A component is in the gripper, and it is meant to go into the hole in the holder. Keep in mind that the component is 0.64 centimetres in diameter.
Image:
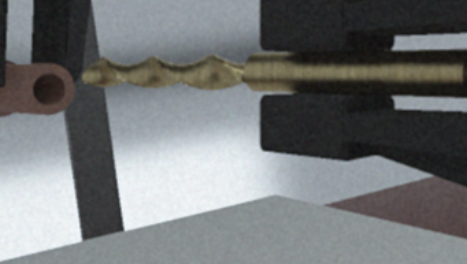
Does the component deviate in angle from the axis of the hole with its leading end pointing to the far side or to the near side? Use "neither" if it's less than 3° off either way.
neither
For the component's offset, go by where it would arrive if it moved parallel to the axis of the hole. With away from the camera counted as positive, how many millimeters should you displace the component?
-4 mm
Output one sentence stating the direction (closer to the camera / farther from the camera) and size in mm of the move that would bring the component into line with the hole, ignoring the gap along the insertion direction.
Move it 4 mm closer to the camera.
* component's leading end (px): [92, 71]
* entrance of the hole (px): [49, 89]
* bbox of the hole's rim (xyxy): [32, 73, 65, 105]
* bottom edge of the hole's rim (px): [49, 105]
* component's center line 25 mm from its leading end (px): [169, 71]
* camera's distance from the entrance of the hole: 13.5 cm
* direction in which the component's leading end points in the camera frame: [-0.83, -0.01, 0.56]
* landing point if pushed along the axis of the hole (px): [65, 71]
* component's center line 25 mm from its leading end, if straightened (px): [168, 70]
